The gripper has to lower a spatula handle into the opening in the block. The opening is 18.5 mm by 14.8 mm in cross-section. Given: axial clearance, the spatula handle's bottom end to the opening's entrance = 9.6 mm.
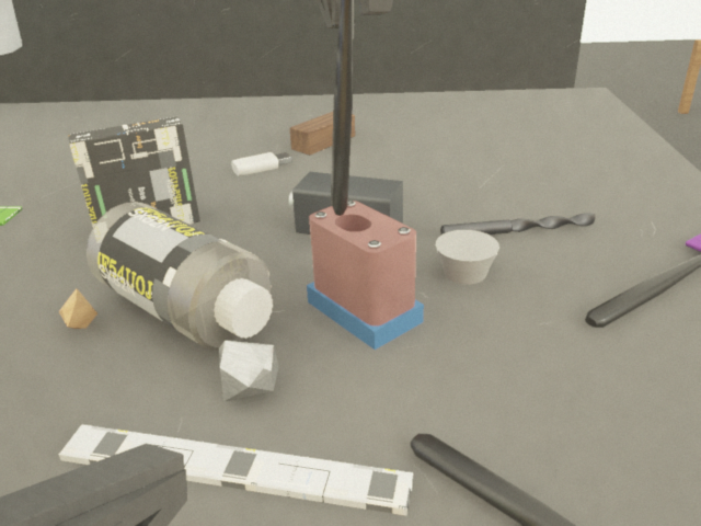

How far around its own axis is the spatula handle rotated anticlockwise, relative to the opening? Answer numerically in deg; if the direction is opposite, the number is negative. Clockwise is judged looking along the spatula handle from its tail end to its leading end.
-27
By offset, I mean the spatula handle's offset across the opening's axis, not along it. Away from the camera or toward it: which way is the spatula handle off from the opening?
toward
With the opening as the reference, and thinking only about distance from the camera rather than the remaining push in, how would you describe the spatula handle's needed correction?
Further from the camera
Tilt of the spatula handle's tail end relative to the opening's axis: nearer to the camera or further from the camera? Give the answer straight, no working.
Nearer
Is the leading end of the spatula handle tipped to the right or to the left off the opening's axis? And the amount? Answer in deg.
Left, 4°
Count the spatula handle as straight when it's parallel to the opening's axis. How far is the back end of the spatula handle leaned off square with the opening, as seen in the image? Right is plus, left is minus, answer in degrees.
4°
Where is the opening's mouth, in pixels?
(353, 222)
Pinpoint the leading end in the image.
(338, 212)
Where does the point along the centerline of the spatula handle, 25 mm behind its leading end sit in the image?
(340, 161)
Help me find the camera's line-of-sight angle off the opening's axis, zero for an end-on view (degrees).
62°
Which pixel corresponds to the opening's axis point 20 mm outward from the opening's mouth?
(351, 183)
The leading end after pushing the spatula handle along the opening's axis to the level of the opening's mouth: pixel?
(339, 231)
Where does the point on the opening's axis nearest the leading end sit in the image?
(352, 204)
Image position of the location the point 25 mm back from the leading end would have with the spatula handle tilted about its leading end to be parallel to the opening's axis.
(336, 159)
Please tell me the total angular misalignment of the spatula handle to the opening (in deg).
6°
